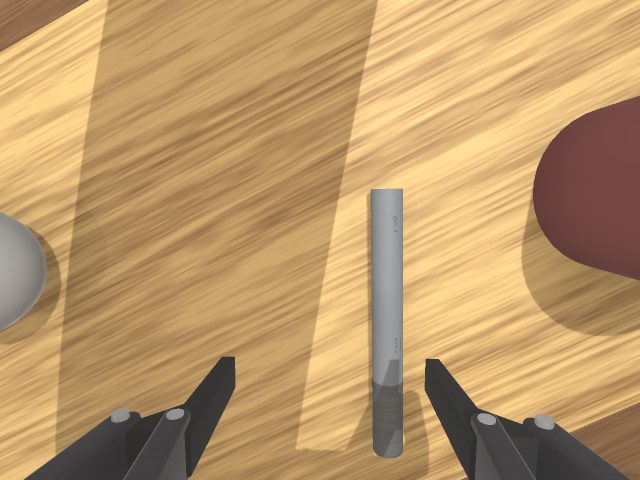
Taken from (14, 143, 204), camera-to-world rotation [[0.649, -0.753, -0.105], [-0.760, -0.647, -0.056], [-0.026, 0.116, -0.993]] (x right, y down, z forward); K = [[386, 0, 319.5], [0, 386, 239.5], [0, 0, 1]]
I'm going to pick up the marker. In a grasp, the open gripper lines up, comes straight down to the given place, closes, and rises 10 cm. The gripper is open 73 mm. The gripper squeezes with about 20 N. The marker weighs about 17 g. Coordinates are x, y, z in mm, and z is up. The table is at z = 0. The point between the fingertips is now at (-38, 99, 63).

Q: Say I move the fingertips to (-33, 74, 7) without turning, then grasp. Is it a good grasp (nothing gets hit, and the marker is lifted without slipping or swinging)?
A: Yes.

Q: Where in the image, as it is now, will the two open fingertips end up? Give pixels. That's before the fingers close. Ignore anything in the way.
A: (301, 347) and (439, 348)

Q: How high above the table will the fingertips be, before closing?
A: 7 mm

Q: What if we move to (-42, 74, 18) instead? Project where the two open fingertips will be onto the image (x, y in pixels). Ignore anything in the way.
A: (290, 368) and (435, 369)

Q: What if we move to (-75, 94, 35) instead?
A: (208, 409) and (364, 412)

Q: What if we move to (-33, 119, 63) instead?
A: (201, 330) and (392, 332)

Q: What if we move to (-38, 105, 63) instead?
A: (222, 361) and (412, 363)

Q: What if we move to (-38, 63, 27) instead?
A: (309, 384) and (461, 386)

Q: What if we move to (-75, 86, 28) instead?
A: (224, 410) and (374, 412)

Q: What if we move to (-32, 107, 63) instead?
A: (229, 349) and (420, 351)

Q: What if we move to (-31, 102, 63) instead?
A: (241, 354) and (432, 356)
